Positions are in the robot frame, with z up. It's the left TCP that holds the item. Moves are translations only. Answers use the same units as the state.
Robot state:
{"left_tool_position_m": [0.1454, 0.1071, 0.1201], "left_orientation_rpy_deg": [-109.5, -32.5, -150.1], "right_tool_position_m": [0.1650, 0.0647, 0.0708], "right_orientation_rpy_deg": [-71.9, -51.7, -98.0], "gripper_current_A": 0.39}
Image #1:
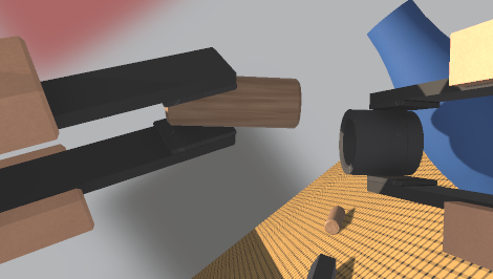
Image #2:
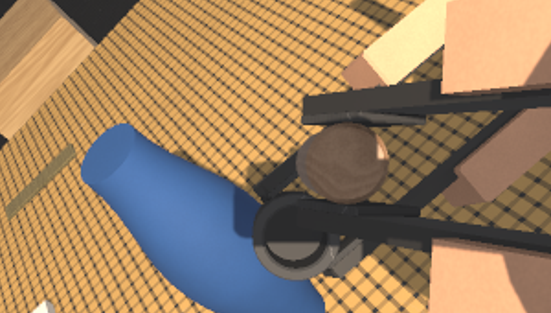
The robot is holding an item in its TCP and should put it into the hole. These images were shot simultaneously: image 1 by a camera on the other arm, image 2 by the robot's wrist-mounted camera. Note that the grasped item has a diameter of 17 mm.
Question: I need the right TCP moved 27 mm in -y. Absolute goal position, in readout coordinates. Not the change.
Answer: [0.1650, 0.0377, 0.0708]
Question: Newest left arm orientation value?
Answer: [-109.5, -32.5, -150.1]
